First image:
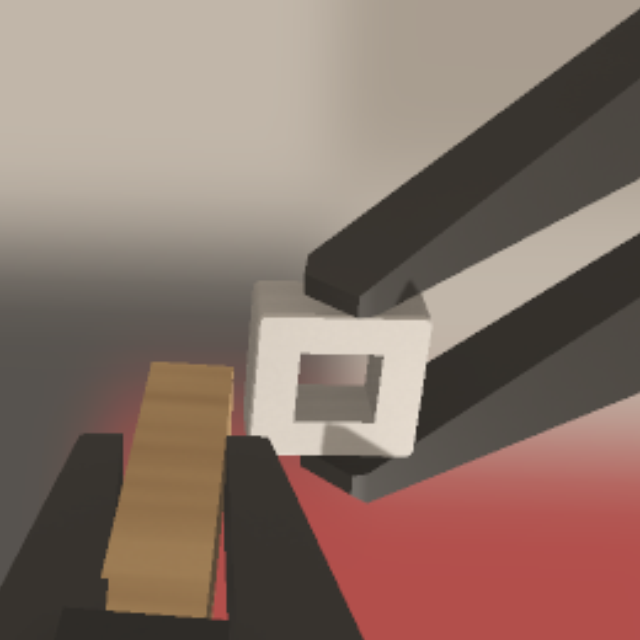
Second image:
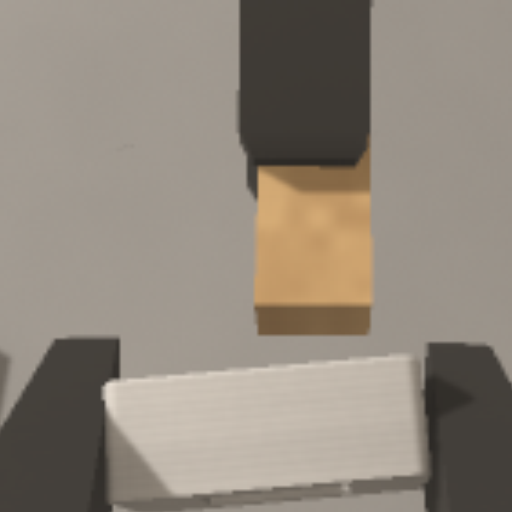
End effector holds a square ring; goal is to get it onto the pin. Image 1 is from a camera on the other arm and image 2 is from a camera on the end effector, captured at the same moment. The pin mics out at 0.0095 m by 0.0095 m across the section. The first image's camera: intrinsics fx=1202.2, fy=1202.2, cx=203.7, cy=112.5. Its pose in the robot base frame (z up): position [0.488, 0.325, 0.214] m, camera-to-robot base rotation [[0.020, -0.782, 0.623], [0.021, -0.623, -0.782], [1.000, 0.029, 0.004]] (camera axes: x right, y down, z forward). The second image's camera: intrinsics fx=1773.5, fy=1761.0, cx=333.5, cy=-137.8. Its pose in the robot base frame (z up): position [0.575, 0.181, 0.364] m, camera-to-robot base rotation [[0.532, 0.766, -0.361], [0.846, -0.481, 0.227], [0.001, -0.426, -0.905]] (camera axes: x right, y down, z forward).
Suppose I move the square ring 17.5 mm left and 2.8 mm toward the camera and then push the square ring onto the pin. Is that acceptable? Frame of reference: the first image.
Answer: Not yet. Swing the square ring's rear end 7 degrees right and 5 degrees away from the camera, pivoting on its leading end. Then make that move, and guide it straight on.
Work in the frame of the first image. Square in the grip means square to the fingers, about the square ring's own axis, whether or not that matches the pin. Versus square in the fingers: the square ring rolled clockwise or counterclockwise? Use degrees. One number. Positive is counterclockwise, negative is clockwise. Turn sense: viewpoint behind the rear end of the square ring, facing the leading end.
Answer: 3
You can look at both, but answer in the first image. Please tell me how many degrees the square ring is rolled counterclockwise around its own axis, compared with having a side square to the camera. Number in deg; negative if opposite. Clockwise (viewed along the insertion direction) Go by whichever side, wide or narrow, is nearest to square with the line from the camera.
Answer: 16
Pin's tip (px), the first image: [191, 399]
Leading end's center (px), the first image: [338, 388]
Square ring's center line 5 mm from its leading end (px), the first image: [332, 364]
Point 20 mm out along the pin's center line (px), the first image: [205, 317]
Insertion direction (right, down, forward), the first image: [-0.08, 0.32, -0.94]
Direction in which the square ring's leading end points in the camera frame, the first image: [0.04, 0.41, -0.91]
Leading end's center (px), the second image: [269, 383]
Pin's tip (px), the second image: [313, 320]
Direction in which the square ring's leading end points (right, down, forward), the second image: [-0.08, -0.92, 0.38]
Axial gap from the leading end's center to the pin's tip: 9.3 mm
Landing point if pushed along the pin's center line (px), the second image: [272, 258]
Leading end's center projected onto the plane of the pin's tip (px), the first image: [340, 431]
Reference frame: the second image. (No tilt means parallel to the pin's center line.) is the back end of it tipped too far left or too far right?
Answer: right
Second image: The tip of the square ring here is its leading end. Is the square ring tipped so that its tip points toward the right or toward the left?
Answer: Its tip points toward the left.
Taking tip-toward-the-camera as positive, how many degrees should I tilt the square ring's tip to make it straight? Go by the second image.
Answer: -7 degrees
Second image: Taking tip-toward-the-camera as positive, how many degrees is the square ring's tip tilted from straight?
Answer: 7 degrees
